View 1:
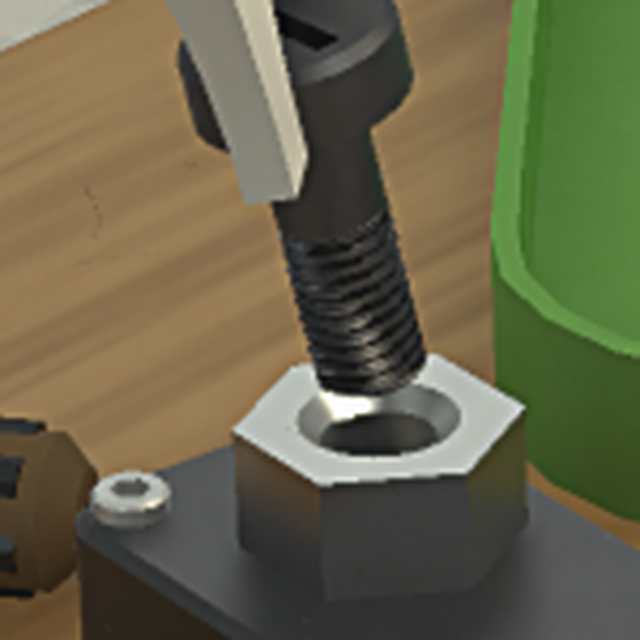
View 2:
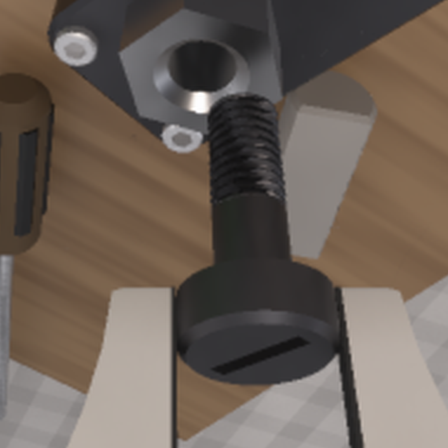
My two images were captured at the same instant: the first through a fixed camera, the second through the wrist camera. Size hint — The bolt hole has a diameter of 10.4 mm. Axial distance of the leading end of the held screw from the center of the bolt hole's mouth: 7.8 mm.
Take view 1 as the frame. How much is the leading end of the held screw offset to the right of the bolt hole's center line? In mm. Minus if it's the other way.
-0.4

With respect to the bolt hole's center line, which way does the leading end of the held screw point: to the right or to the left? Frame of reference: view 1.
right

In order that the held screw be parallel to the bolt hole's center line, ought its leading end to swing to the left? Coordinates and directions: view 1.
yes

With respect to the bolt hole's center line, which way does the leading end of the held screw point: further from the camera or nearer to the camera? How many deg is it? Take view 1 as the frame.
further, 3°

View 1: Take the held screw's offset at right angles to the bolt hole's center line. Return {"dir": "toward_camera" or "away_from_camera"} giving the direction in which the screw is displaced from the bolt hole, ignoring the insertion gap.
{"dir": "toward_camera"}

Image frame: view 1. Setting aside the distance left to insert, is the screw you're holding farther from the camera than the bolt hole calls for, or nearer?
Nearer

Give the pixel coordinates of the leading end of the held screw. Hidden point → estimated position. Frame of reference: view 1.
(372, 371)

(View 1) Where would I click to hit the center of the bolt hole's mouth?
(378, 418)

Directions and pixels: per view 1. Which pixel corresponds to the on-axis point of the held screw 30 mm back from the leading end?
(295, 69)

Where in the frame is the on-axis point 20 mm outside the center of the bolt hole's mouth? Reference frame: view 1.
(370, 211)

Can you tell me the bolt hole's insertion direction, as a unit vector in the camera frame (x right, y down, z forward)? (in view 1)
[0.06, 0.91, 0.40]

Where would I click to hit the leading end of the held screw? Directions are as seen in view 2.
(242, 112)

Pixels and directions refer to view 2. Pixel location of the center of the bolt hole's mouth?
(201, 76)

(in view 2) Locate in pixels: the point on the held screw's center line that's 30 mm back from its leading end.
(256, 319)

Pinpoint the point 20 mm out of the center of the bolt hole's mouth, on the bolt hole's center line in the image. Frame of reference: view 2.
(195, 177)

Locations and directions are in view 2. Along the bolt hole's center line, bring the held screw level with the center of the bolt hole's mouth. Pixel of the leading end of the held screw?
(242, 76)

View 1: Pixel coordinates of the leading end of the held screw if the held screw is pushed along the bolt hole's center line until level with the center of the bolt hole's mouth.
(375, 451)

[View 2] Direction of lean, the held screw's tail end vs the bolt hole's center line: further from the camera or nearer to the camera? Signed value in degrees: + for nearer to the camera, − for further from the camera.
-10

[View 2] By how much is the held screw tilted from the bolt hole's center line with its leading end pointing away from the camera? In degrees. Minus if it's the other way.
-10
